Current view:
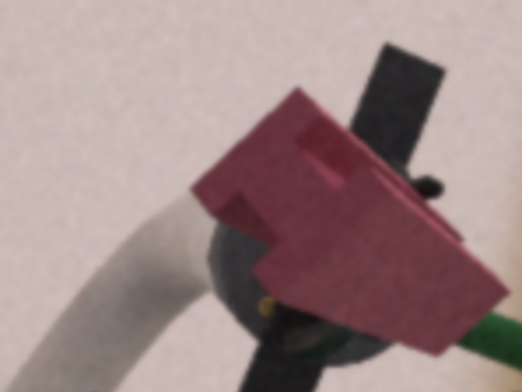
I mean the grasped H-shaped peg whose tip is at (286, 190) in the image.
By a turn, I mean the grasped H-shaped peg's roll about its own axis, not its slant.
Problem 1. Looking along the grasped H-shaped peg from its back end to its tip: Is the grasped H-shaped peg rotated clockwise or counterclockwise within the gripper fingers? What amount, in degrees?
Counterclockwise, 27°
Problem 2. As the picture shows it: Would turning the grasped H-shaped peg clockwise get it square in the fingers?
No
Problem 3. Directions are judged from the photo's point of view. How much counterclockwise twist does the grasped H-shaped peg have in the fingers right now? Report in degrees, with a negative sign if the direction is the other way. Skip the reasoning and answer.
-27
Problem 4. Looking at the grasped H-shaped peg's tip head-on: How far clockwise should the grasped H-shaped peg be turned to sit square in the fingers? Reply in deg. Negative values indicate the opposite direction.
-27
